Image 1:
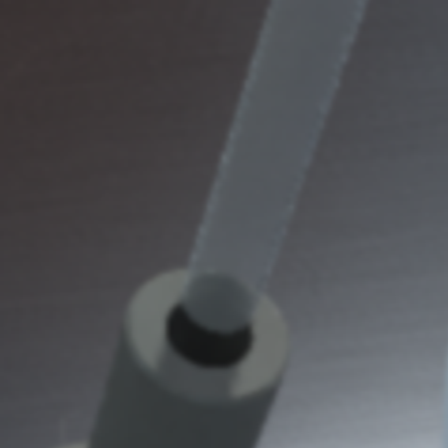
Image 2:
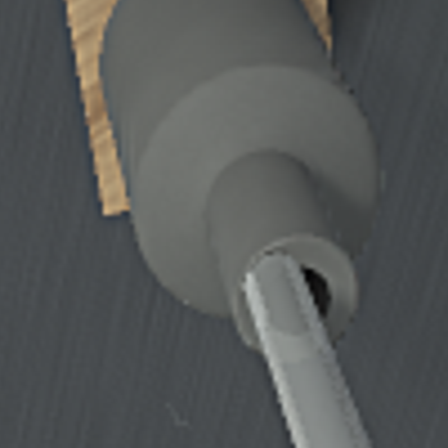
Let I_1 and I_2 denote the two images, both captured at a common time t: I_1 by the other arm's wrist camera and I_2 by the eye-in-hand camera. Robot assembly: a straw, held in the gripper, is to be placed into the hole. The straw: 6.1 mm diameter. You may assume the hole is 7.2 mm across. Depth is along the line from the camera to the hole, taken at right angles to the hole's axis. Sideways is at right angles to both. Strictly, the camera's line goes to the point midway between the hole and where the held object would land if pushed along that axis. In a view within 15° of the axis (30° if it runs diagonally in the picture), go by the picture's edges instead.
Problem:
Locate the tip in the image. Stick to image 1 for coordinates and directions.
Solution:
(218, 300)

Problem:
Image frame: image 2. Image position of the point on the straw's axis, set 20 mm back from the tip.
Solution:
(298, 351)

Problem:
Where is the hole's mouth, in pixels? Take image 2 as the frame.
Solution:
(296, 301)

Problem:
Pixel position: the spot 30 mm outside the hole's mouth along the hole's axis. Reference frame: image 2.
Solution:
(337, 407)

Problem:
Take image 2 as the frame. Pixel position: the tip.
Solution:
(274, 283)

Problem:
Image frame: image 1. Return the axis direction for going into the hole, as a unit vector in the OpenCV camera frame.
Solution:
[-0.14, 0.62, 0.77]

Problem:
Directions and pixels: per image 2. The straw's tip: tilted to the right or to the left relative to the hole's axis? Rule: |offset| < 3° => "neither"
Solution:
neither

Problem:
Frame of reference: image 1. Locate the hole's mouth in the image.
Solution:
(209, 332)

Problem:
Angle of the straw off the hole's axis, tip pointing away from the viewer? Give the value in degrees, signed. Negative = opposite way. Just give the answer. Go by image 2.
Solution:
0

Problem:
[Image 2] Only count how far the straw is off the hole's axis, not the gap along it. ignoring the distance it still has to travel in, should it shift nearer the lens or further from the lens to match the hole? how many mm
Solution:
further from the lens, 3 mm

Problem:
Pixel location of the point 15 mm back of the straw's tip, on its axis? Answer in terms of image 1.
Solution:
(260, 176)

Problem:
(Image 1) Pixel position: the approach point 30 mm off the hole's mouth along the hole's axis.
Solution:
(298, 68)

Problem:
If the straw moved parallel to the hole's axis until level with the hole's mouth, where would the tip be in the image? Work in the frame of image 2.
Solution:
(273, 283)

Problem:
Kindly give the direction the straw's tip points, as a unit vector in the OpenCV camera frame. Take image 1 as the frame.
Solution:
[-0.13, 0.62, 0.77]

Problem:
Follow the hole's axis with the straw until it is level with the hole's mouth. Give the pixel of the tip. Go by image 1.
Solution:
(218, 302)
